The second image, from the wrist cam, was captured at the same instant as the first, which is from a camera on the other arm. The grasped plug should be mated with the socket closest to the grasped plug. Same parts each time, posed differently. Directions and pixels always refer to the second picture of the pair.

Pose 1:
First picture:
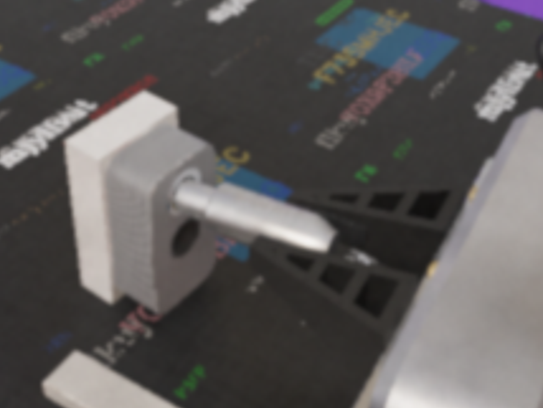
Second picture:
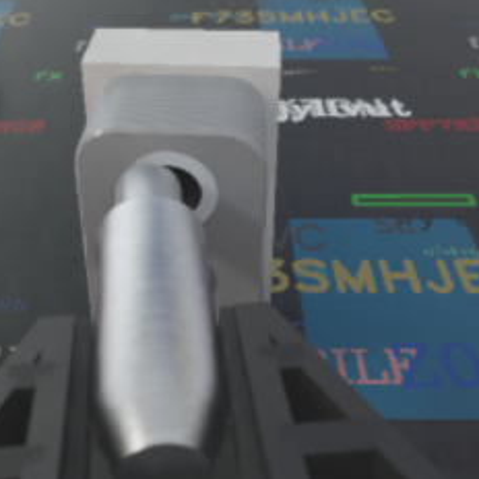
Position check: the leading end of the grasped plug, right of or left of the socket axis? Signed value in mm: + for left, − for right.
3.8
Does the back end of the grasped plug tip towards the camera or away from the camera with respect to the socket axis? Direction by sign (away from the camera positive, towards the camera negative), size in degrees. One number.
-3
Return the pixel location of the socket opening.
(169, 192)

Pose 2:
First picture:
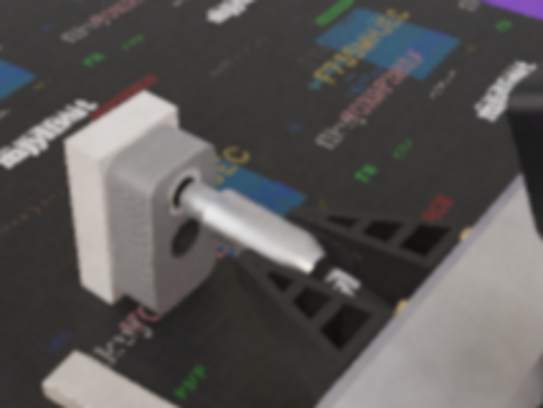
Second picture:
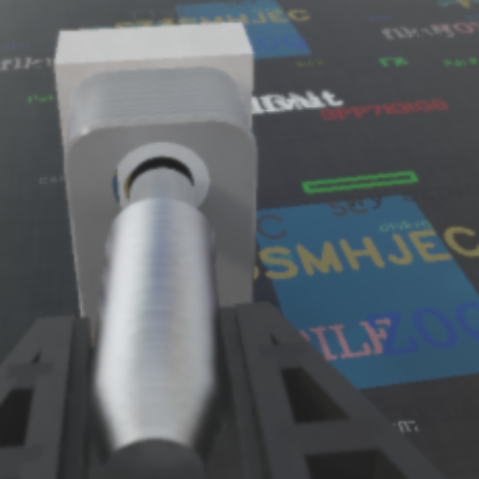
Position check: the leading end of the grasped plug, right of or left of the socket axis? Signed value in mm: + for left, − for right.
-0.1
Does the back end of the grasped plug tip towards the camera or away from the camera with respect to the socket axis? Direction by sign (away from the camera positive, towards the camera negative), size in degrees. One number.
-2
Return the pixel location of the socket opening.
(161, 183)

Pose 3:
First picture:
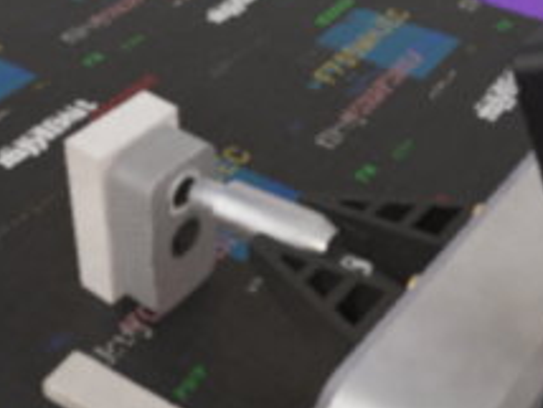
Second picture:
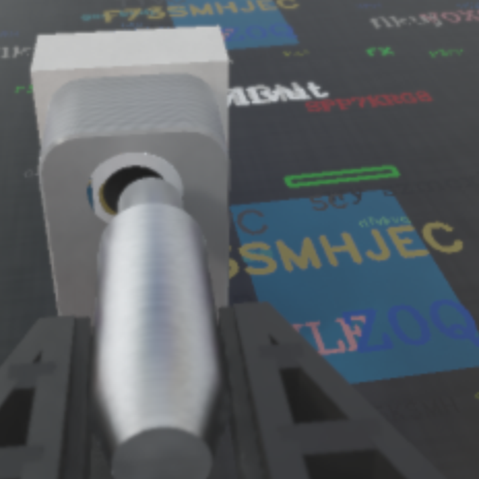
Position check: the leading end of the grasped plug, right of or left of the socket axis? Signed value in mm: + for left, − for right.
-2.6
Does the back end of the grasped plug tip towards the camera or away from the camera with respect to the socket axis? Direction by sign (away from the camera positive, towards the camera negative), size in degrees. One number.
-7
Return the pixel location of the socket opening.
(135, 191)
